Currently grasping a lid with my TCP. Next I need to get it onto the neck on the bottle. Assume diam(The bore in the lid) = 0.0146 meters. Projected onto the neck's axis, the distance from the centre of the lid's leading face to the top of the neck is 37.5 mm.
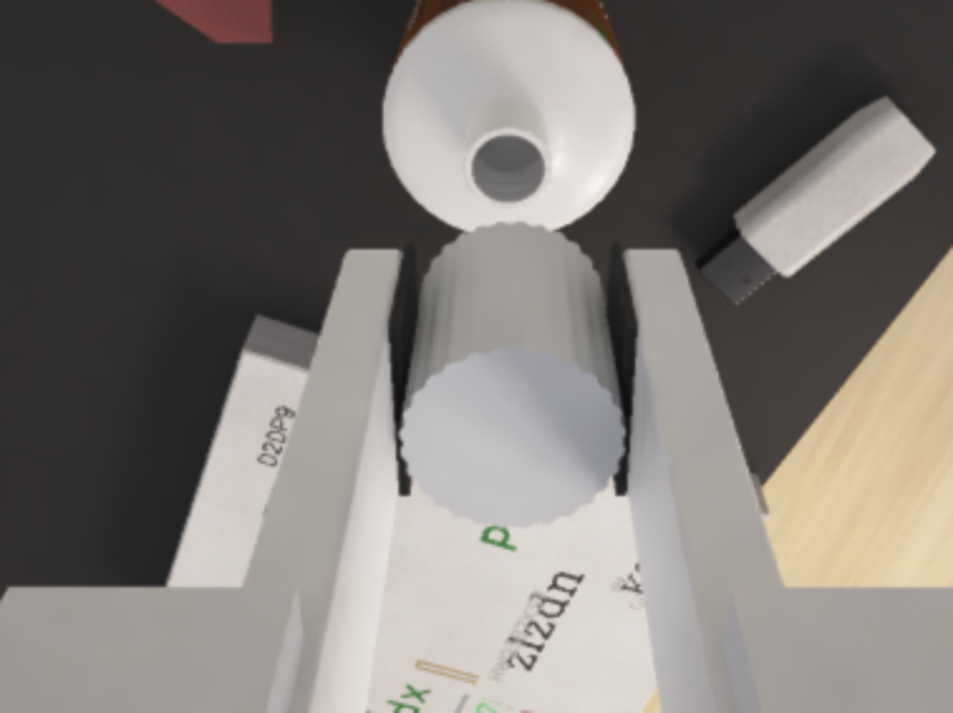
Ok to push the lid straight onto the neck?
Yes. It's lined up and straight, so push it straight on.
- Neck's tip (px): (508, 169)
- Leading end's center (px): (511, 302)
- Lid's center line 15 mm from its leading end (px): (512, 383)
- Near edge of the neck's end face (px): (508, 126)
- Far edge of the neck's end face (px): (508, 210)
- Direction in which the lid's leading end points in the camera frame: [0.00, -0.45, 0.89]
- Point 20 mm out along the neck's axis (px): (507, 233)
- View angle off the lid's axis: 30.9°
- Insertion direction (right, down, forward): [0.00, -0.45, 0.89]
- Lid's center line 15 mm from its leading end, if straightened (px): (512, 382)
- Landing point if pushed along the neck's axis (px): (511, 167)
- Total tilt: 0.3°
